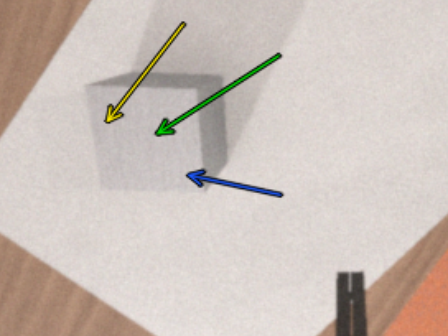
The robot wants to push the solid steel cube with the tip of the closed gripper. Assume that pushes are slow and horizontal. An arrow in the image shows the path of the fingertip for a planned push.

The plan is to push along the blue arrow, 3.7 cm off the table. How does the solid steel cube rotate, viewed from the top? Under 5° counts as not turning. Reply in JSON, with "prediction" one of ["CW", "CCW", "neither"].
{"prediction": "CW"}
